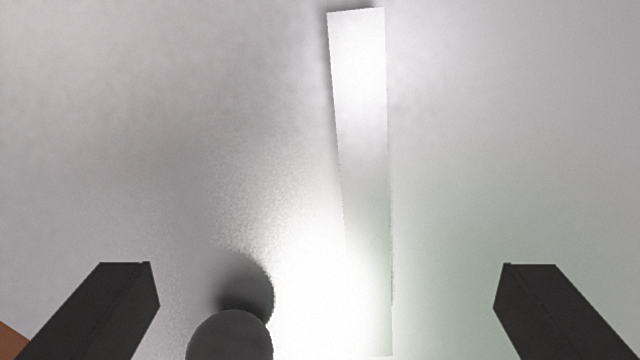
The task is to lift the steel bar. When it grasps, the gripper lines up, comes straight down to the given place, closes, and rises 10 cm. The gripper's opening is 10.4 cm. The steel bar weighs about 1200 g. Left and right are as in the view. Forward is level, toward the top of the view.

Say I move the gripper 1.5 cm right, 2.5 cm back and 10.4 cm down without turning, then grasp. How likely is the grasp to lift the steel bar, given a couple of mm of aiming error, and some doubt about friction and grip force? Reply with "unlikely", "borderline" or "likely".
likely
